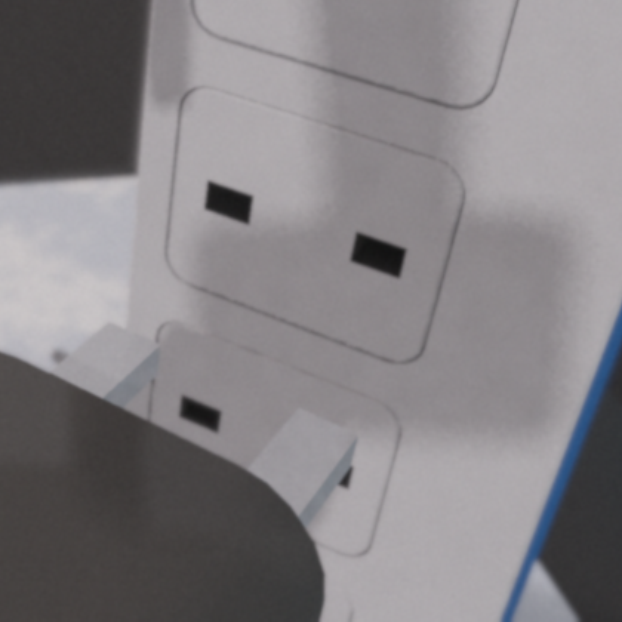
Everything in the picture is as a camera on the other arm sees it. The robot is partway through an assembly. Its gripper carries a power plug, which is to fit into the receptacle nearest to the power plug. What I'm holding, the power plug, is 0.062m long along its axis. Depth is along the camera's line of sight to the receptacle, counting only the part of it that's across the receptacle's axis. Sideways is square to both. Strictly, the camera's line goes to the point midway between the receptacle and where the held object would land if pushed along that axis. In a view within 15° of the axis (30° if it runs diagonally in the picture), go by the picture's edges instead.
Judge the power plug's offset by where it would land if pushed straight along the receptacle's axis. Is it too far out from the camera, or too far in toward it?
Too far in toward the camera, 10.2 mm.
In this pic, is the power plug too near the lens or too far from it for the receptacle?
Too near
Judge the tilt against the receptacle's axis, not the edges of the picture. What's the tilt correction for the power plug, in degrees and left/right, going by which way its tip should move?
3° left
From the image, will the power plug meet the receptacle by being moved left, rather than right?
Yes
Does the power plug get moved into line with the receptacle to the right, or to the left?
left
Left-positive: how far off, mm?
-5.5 mm
